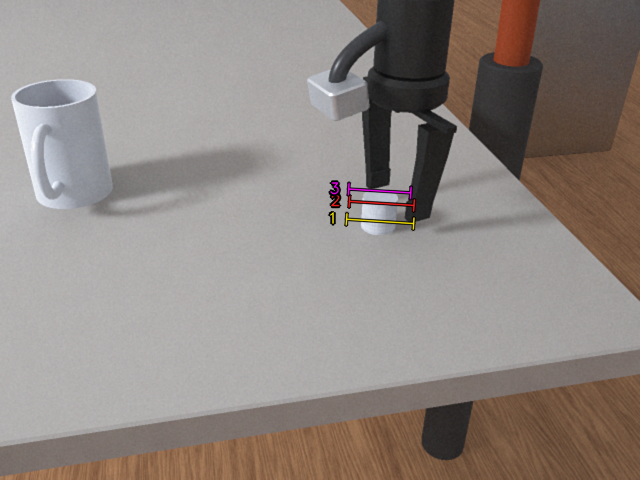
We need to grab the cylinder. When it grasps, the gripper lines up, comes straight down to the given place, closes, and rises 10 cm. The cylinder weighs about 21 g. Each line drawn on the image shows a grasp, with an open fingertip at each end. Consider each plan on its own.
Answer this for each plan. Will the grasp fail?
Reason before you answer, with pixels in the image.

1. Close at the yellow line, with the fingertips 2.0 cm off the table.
Open fingertips: [346, 219] and [413, 223]
Way in: clear.
The fingers overlap it by 1.0 cm from their tips.
They meet a corner or a slope.
That's too steep for friction to hold.
Answer: Yes.

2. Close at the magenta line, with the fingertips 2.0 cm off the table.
Open fingertips: [348, 189] and [410, 192]
Way in: clear.
Between the pads: nothing. They close 0.4 cm to the side of it.
Answer: Yes.
